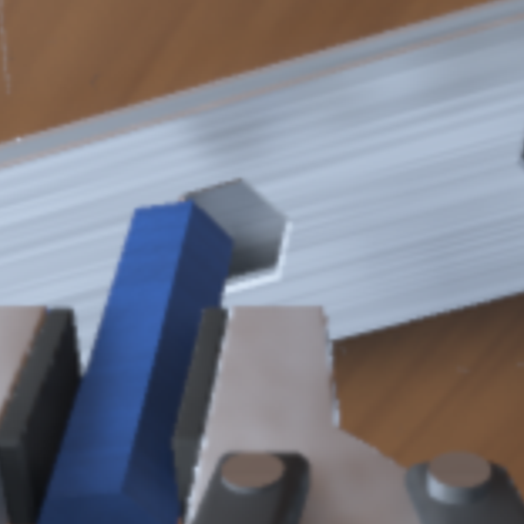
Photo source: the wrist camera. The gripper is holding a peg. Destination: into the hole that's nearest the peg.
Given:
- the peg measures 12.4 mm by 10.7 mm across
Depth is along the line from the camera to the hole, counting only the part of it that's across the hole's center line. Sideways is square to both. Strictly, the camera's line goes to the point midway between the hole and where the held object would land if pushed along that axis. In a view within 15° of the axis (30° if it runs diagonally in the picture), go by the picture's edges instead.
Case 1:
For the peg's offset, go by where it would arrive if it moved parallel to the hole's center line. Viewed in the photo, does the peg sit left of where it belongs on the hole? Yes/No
Yes

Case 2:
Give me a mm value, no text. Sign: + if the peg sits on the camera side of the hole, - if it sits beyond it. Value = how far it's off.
6.3

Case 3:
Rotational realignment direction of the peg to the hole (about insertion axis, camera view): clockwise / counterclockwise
counterclockwise

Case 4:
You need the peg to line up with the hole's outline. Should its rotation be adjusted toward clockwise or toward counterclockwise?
It should be adjusted toward counterclockwise.

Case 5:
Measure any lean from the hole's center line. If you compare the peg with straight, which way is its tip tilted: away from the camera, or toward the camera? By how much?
Toward the camera, 8.9 degrees

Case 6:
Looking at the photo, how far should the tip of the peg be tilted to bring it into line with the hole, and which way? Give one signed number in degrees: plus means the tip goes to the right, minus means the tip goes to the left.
4.2°

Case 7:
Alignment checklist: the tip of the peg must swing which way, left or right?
right

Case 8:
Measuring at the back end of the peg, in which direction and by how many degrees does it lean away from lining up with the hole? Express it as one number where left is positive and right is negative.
-4.2°
